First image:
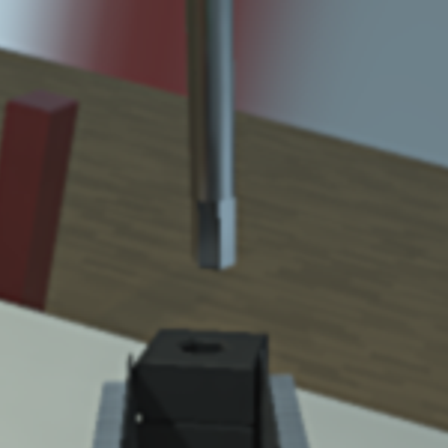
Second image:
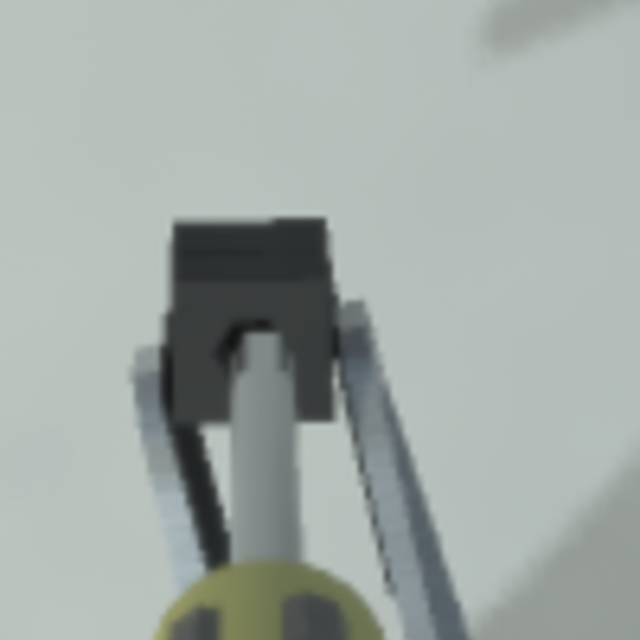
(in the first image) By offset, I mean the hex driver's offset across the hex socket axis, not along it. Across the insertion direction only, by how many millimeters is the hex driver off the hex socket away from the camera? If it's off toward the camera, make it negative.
+2.6 mm
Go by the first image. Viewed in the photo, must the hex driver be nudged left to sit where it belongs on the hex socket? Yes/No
Yes
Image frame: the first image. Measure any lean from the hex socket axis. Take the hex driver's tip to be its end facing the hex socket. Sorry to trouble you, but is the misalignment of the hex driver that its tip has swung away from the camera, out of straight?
Yes
